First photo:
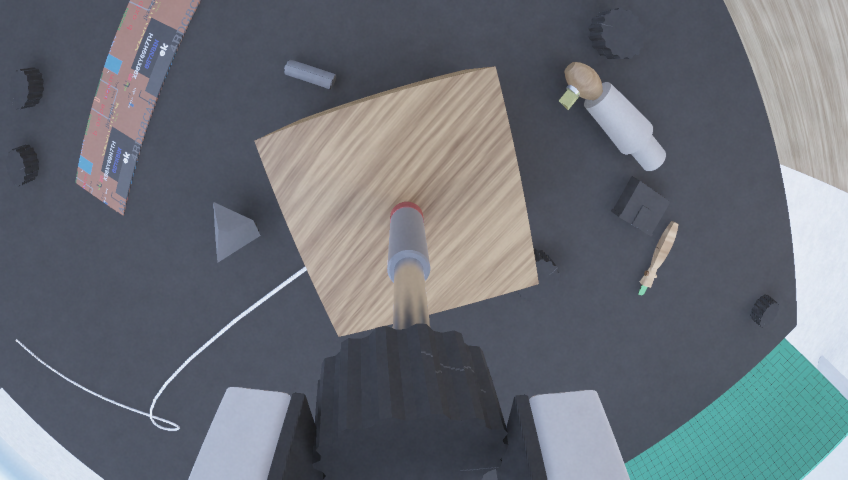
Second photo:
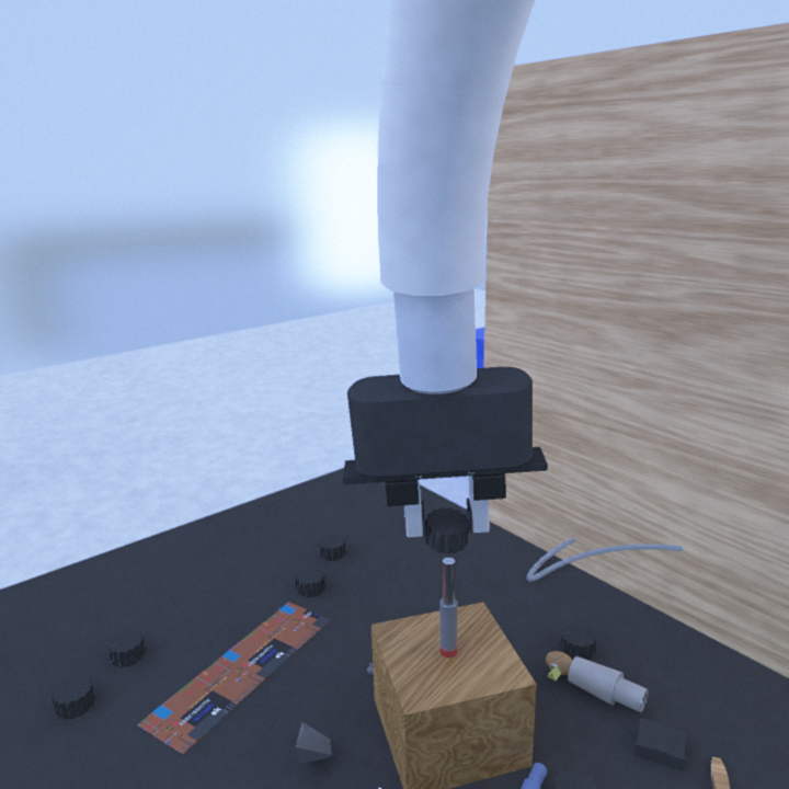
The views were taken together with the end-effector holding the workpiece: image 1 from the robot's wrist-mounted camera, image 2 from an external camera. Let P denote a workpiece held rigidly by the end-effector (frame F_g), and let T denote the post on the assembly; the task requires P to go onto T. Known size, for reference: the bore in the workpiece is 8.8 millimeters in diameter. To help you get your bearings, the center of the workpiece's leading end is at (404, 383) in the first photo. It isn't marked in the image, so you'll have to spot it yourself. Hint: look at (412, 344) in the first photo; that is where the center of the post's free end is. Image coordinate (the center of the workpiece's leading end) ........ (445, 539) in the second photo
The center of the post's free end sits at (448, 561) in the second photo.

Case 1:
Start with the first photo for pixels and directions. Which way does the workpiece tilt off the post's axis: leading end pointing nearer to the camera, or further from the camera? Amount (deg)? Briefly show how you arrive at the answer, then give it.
If it were straight, the workpiece would be seen about 45° from end-on
It's seen about 53° from end-on
Its back end leans 53 - 45 = 8° further from the camera, so its leading end points nearer to the camera
=> Nearer, 8 degrees
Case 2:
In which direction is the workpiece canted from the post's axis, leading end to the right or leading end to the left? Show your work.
Leading end at (404, 383)
10 mm back along its center line: (409, 431)
If it were straight, that would be at (405, 426)
The difference has a component of 4.0 px to the right
At about 6.25 px/mm, that's 4.0 / 6.25 = 0.6 mm
Its back end leans asin(0.6 / 10) = 3° that way, so its leading end points to the left
=> Left
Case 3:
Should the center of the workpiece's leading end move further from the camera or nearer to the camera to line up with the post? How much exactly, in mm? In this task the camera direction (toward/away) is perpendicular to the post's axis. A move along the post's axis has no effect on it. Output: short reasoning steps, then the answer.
The first photo: leading end at (404, 383), post at (412, 344)
The second photo: leading end at (445, 539), post at (448, 561)
Let g be the gap along the axis, d the offset away from the first photo's camera, and s the offset to the right in the first photo
s ≈ -1.8 mm
In the first photo it looks 7.0 mm out along the axis: 0.63 g + 0.78 d + 0.01 s = 7.0
In the second photo it looks 14.4 mm out along the axis: 0.83 g - 0.55 d + 0.04 s = 14.4
Solving: g = 15.2 mm, d = -3.3 mm
=> Further, 3.3 mm
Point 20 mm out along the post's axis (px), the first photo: (415, 415)
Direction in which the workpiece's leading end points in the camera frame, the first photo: [-0.12, -0.53, 0.84]
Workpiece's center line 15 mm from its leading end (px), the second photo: (447, 522)
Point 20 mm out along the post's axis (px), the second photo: (448, 536)
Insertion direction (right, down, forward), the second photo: [0.02, 0.94, 0.33]
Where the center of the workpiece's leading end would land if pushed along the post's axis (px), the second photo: (445, 558)
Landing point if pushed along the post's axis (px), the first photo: (403, 333)
